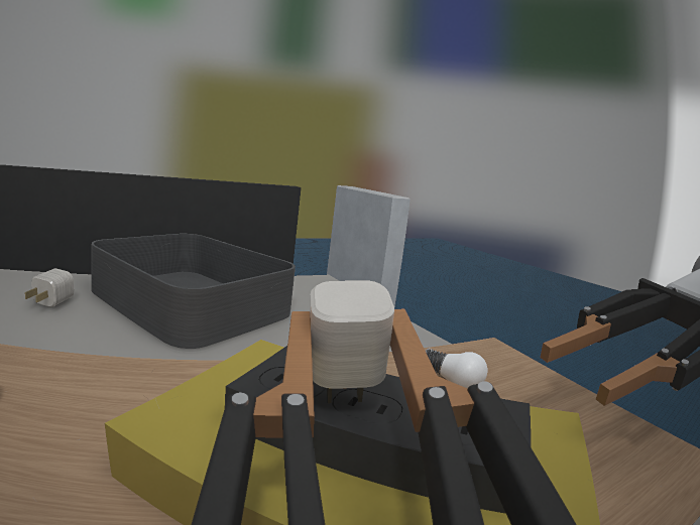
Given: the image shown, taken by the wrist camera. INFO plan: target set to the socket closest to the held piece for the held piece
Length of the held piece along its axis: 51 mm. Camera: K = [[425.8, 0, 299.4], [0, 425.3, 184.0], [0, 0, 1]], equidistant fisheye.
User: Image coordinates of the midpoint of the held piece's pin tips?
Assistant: x=344, y=398

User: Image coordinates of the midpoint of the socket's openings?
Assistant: x=367, y=405

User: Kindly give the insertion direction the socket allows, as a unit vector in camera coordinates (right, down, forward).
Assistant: [-0.10, 0.99, 0.06]

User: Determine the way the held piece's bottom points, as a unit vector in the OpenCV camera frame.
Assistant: [0.00, 0.96, 0.28]

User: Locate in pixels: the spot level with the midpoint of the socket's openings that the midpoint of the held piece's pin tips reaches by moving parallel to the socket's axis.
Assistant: x=343, y=401

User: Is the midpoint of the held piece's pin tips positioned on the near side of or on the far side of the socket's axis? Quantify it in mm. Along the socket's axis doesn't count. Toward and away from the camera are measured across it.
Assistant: 0.6 mm to the far side

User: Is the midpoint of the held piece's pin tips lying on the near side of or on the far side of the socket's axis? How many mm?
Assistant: 0.6 mm to the far side

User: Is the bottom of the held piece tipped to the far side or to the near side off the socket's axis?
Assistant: Far side

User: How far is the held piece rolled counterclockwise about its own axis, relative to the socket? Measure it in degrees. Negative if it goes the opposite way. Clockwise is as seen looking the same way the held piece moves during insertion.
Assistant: 28

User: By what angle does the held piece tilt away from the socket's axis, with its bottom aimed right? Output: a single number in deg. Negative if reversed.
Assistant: 3

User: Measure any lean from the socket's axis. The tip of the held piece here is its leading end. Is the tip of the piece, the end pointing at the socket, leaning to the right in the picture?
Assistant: Yes

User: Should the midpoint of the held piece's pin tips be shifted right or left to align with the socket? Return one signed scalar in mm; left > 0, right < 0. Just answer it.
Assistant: -10.2

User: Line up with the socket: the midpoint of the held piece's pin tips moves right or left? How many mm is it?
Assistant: 10.2 mm right

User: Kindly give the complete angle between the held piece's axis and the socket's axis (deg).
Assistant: 14
